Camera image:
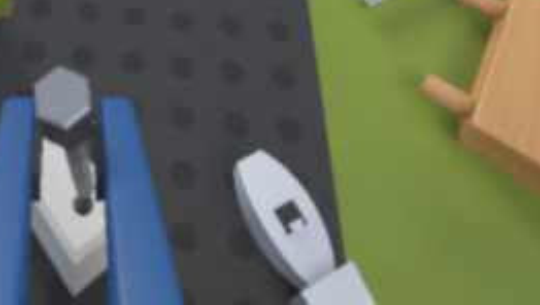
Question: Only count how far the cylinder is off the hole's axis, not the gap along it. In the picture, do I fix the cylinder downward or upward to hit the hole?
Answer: Fix it upward in the picture.
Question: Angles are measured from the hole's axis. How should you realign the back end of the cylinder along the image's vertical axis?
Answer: Tilt it up
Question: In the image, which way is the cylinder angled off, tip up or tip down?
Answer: Tip up
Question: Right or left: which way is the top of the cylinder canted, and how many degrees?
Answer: Left, 5 degrees
